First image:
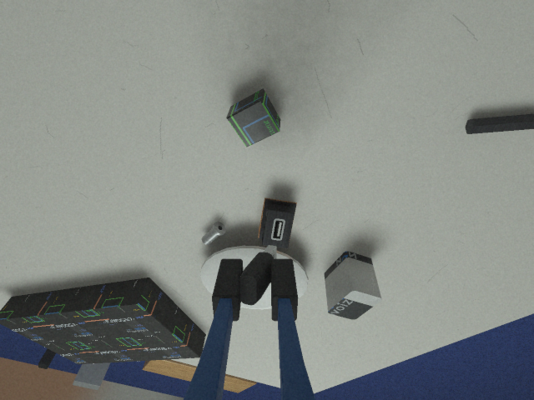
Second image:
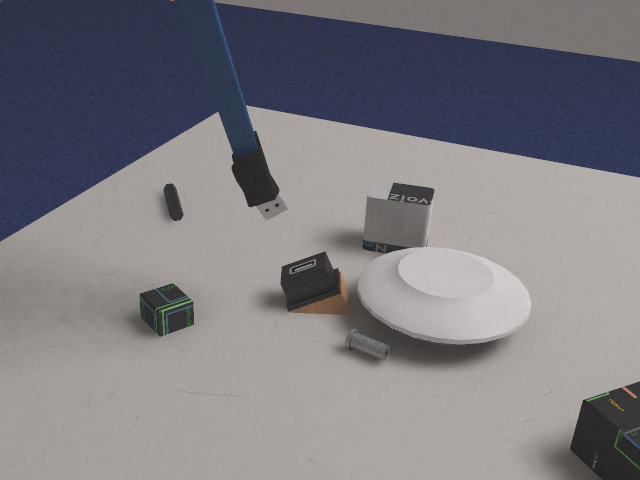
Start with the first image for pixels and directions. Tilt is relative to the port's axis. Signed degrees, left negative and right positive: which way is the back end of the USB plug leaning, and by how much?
-17.2°

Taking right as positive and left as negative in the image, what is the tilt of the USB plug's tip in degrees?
17.2°

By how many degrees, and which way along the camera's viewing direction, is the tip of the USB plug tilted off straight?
5.6° away from the camera

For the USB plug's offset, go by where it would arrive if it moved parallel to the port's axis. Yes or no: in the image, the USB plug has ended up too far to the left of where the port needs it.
Yes

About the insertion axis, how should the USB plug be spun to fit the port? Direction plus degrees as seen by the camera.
CW 8.9°

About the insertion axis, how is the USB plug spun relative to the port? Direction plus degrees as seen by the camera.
CCW 8.9°

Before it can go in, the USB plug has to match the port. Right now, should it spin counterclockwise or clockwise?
clockwise
